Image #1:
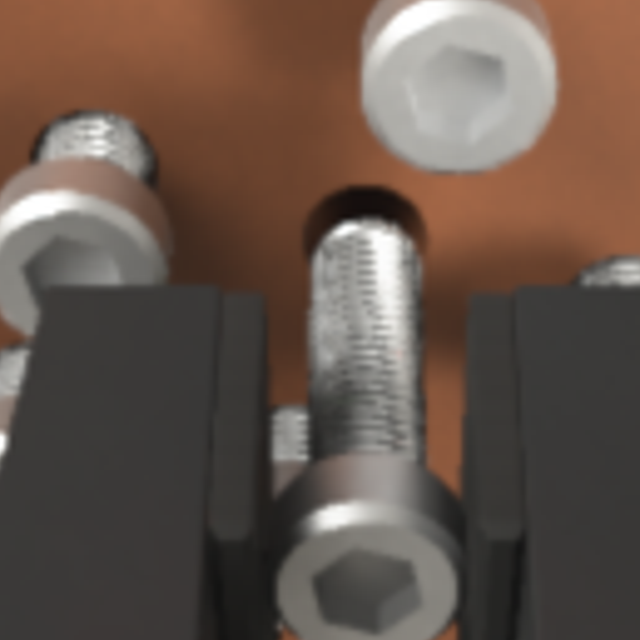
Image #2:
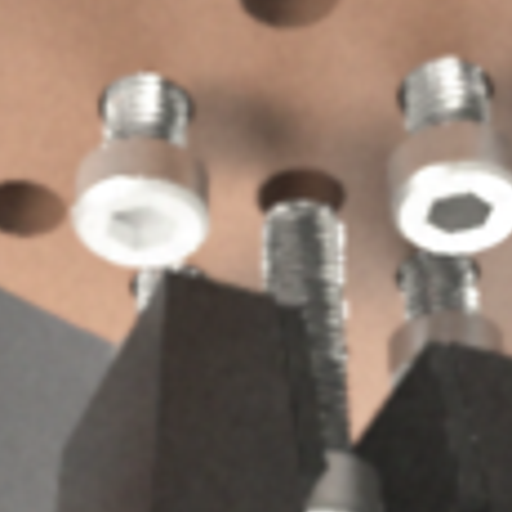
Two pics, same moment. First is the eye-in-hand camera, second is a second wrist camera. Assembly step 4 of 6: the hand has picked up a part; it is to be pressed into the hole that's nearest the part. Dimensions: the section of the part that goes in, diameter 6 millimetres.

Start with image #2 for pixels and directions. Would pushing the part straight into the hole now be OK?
Yes. It's lined up and straight, so push it straight in.
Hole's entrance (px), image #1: [365, 239]
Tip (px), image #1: [367, 265]
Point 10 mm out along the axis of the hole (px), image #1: [365, 342]
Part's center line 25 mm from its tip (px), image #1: [367, 562]
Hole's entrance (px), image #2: [300, 197]
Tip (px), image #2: [300, 223]
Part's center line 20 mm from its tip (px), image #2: [310, 450]
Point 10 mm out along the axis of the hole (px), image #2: [305, 303]
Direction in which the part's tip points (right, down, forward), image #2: [-0.02, -0.66, 0.75]
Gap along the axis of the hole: 3 mm
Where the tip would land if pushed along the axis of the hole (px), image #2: [299, 197]
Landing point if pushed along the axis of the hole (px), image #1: [367, 240]
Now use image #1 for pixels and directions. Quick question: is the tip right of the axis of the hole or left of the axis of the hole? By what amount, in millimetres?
0 mm
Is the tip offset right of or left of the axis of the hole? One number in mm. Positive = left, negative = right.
0
